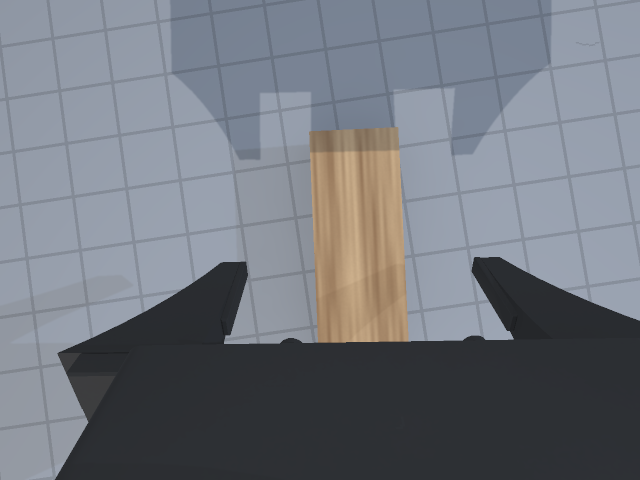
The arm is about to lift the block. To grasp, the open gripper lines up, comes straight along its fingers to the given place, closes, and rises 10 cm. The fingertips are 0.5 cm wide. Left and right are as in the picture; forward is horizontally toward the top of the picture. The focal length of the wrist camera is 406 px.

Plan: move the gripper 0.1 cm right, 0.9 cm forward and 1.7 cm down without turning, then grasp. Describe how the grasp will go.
It's held firmly, and lifts cleanly.

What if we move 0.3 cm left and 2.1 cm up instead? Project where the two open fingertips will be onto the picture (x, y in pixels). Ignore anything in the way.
(220, 271) and (489, 266)
